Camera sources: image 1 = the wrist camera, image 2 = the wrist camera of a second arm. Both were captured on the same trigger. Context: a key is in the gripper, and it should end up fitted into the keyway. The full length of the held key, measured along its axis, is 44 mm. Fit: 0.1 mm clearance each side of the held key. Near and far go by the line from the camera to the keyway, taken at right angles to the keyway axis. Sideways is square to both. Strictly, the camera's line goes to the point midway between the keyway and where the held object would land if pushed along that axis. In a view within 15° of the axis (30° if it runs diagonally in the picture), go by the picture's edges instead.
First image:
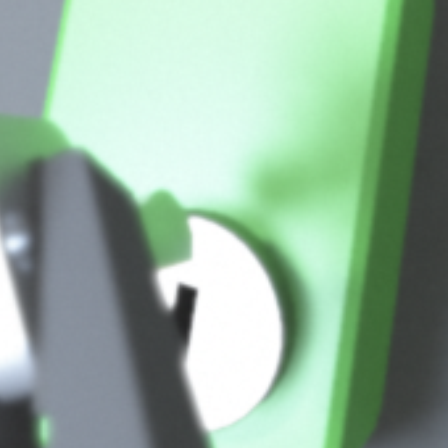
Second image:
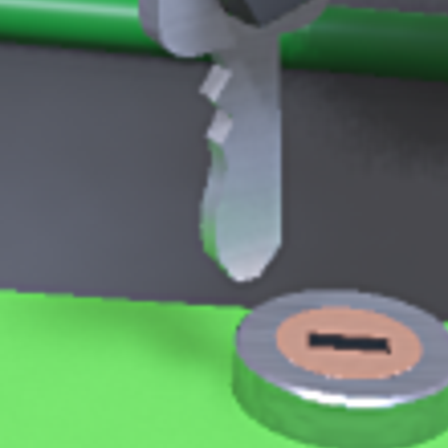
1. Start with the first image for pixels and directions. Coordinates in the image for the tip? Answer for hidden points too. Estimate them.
(178, 226)
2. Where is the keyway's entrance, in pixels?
(182, 320)
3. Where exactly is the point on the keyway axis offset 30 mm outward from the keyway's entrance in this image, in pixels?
(59, 385)
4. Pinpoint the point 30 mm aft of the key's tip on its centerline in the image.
(58, 241)
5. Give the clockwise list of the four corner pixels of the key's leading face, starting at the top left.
(163, 219), (186, 210), (194, 233), (170, 241)
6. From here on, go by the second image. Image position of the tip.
(240, 273)
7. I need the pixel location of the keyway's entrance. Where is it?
(348, 343)
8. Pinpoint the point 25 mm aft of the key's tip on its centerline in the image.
(236, 42)
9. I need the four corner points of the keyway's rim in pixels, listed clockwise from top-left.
(306, 332), (389, 338), (390, 353), (306, 347)
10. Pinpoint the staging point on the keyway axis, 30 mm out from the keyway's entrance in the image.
(368, 68)
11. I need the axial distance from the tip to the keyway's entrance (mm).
7 mm
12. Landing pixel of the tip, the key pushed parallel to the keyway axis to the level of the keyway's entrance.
(236, 333)
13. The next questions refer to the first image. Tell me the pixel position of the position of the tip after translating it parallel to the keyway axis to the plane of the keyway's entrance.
(200, 219)
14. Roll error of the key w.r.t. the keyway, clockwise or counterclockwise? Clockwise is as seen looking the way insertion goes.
counterclockwise
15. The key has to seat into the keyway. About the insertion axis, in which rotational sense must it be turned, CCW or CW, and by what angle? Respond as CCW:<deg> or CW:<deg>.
CW:33
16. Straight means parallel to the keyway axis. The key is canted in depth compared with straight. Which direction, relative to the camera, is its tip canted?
Away from the camera
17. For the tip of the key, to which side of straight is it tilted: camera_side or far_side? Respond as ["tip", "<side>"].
["tip", "far_side"]
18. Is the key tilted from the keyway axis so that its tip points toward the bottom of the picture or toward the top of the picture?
down
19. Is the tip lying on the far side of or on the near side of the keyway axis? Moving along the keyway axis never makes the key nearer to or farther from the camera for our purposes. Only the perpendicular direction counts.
near side
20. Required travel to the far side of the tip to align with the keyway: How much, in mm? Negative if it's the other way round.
6
